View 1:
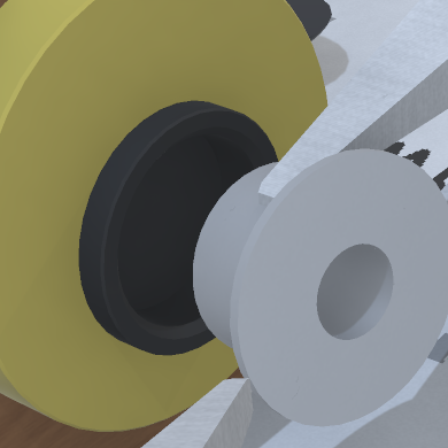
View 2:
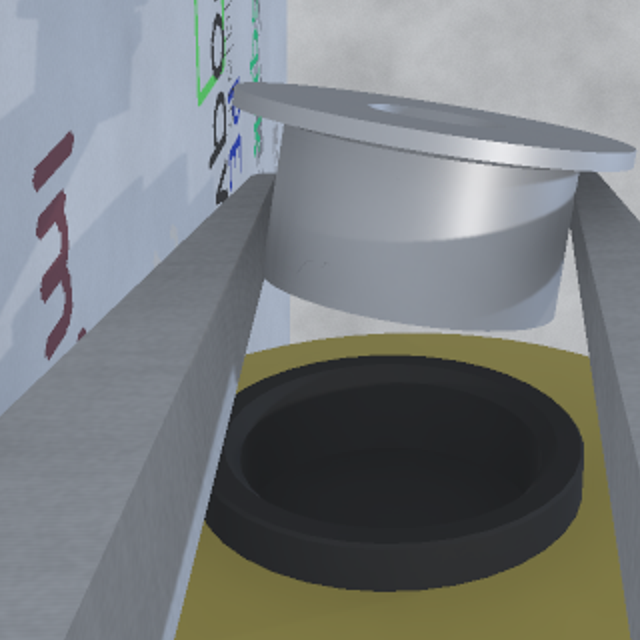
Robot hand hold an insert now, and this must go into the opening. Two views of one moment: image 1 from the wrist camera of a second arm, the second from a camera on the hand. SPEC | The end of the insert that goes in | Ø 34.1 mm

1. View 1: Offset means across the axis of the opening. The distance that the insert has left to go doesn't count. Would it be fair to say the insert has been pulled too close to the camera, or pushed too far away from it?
pulled
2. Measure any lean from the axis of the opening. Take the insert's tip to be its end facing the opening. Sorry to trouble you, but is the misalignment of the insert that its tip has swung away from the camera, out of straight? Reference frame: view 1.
Yes
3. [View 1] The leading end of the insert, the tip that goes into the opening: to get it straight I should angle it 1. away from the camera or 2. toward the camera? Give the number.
2
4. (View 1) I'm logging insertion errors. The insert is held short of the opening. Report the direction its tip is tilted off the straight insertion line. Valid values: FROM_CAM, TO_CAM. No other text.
FROM_CAM
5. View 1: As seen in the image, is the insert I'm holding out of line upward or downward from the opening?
upward
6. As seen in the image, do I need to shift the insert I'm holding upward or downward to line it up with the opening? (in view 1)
downward
